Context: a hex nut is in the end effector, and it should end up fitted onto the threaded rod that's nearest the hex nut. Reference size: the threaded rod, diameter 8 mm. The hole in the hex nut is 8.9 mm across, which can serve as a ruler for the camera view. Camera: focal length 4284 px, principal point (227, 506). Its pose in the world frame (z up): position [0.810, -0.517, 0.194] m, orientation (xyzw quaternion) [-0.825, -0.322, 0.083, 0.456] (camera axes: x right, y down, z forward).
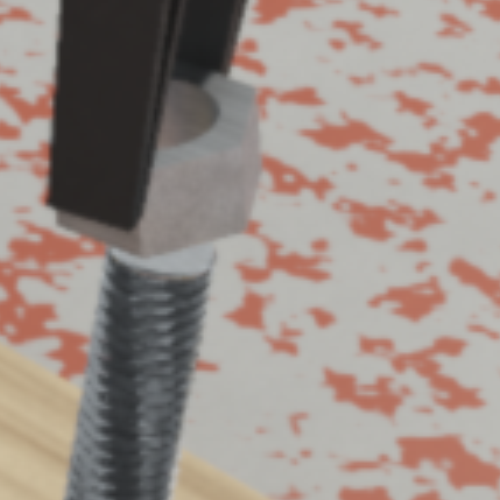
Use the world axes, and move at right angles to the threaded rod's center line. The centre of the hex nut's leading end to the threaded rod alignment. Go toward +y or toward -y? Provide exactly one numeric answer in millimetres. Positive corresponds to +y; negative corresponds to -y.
7
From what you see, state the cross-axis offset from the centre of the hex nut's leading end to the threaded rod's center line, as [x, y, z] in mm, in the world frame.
[-3.9, 7.0, 0.0]
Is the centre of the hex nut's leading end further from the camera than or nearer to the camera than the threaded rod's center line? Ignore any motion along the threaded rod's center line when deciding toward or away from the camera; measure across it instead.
Nearer
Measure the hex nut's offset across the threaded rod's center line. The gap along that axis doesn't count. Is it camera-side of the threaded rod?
Yes.
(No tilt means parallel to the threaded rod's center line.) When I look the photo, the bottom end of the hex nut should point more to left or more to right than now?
left
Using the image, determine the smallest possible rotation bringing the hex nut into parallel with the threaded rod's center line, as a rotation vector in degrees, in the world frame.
[-9, 9, 0]
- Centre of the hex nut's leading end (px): (160, 201)
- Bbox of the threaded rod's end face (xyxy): [108, 214, 217, 274]
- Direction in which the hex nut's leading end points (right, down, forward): [0.06, 0.80, 0.60]
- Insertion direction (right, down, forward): [-0.16, 0.81, 0.57]
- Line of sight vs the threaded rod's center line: 58.6°
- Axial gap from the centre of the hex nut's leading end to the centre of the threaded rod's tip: 8 mm
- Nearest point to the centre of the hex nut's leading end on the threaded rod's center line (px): (180, 144)
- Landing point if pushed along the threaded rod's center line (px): (142, 303)
